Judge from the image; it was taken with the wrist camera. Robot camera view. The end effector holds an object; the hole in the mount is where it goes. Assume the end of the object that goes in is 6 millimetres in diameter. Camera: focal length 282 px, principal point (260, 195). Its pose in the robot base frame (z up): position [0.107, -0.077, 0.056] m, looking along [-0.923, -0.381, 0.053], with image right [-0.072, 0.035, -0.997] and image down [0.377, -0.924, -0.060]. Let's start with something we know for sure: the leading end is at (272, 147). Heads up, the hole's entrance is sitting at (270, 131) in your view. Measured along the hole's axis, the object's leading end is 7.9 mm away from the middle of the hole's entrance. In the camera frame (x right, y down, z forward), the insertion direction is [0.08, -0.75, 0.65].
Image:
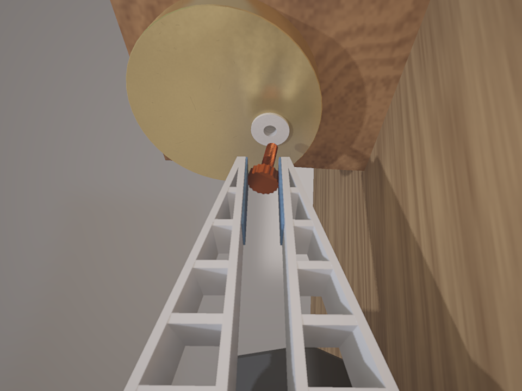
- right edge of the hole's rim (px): (276, 131)
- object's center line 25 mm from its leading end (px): (262, 183)
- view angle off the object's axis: 41°
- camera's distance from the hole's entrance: 14.6 cm
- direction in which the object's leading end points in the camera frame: [0.20, -0.75, 0.64]
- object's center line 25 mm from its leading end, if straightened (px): (269, 183)
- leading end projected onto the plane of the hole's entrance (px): (273, 137)

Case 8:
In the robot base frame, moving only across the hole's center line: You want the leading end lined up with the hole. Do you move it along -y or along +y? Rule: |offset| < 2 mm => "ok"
+y

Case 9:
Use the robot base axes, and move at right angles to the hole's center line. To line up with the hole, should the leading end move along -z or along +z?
+z

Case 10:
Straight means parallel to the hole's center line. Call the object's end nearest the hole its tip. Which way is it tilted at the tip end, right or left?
right

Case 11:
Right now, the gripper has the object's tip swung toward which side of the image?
Right

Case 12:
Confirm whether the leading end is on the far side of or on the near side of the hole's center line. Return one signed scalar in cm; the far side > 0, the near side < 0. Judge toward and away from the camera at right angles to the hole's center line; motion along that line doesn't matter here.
+0.36

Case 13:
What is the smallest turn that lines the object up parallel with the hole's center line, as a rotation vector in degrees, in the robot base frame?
[3, 6, 0]

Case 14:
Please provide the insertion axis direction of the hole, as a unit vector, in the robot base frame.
[-0.89, 0.45, 0.00]

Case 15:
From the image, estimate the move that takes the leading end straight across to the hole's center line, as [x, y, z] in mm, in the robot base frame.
[1.7, 3.3, 1.7]
